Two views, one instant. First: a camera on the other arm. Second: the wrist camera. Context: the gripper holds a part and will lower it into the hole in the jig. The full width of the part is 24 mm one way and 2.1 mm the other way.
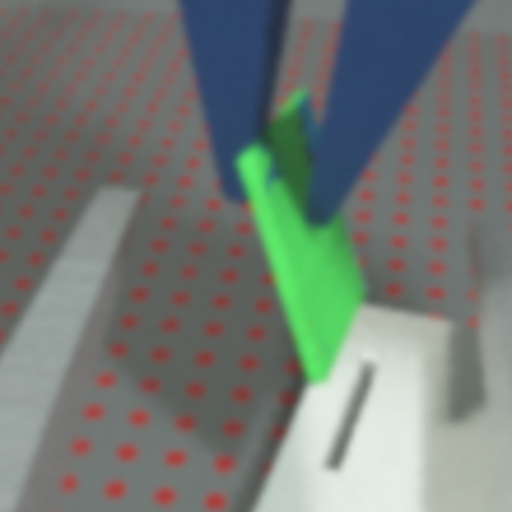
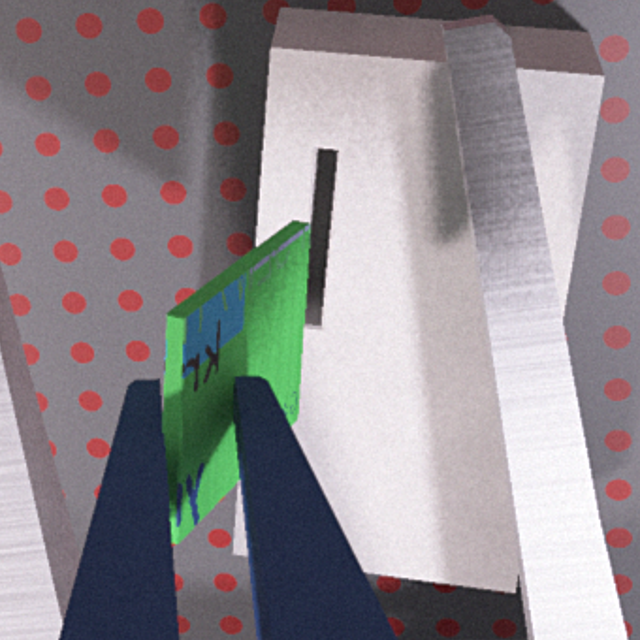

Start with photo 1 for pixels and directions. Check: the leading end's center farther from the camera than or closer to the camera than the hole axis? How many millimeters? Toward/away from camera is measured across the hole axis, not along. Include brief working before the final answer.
Photo 1: leading end at (341, 336), hole at (352, 410)
Photo 2: leading end at (296, 320), hole at (319, 240)
Let g be the gap along the axis, d the offset away from photo 1's camera, and s the offset to the right in photo 1
s ≈ -2.1 mm
In photo 1 it looks 10.1 mm out along the axis: 0.71 g + 0.71 d + 0.01 s = 10.1
In photo 2 it looks 9.3 mm out along the axis: 0.45 g - 0.86 d - 0.22 s = 9.3
Solving: g = 16.1 mm, d = -1.8 mm
Answer: 1.8 mm closer

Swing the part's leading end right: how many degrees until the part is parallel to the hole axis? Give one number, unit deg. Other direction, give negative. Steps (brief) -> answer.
Leading end at (341, 336)
30 mm back along its center line: (280, 136)
If it were straight, that would be at (347, 149)
The difference has a component of 69.4 px left
At about 8.05 px/mm, that's 69.4 / 8.05 = 8.6 mm
Its tail end leans asin(8.6 / 30) = 17° that way, so its leading end points right
Answer: -17

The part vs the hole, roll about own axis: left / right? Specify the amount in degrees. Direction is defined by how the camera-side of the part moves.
3 degrees right

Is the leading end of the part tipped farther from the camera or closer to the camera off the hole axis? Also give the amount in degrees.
11 degrees closer
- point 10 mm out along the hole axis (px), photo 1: (354, 361)
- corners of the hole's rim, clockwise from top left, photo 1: (364, 356), (380, 359), (339, 470), (321, 466)
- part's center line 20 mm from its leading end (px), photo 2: (223, 385)
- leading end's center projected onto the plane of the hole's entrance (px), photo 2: (304, 255)
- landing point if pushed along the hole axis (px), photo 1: (338, 418)

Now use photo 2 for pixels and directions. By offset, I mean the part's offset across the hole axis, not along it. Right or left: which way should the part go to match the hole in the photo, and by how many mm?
Right, 1.5 mm

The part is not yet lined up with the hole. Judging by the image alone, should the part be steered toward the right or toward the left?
Toward the right
